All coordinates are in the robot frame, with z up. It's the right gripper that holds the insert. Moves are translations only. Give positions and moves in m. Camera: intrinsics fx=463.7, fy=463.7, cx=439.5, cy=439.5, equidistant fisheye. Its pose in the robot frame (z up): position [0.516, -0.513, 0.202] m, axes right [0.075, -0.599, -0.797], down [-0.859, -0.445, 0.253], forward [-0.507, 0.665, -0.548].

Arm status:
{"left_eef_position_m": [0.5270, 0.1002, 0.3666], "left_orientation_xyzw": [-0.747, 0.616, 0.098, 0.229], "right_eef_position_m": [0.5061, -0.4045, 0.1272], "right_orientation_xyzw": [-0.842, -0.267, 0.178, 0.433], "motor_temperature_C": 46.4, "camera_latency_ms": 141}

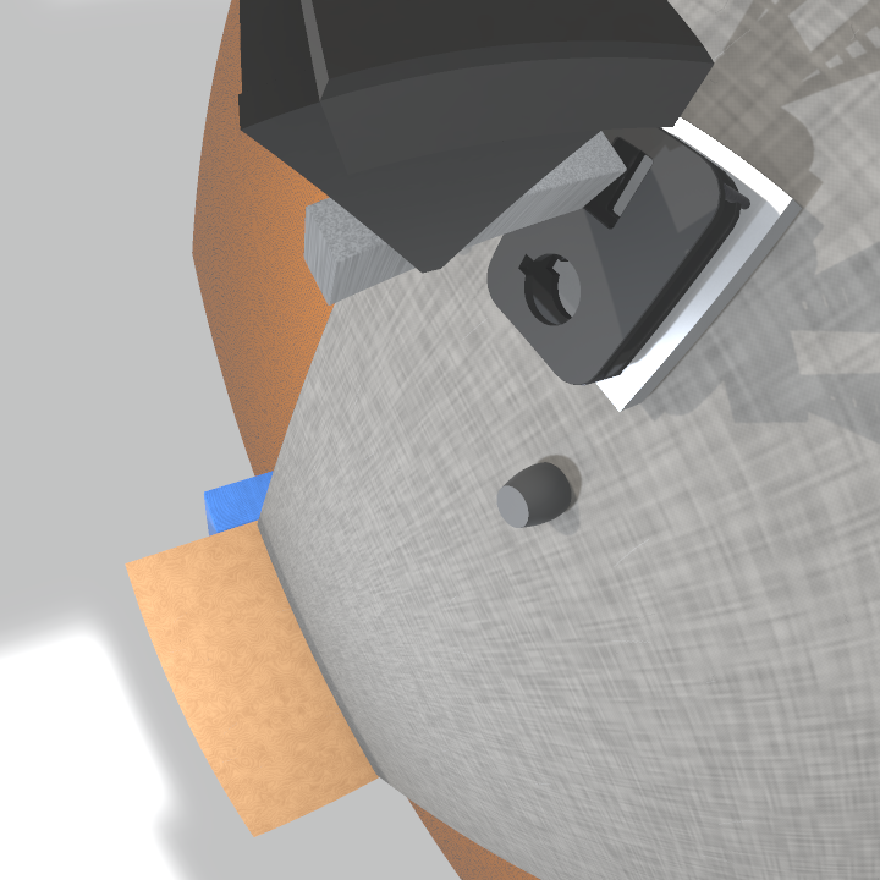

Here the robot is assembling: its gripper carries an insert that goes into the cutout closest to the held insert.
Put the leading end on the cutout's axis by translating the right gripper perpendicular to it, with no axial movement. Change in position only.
[-0.0022, -0.0050, 0.0000]
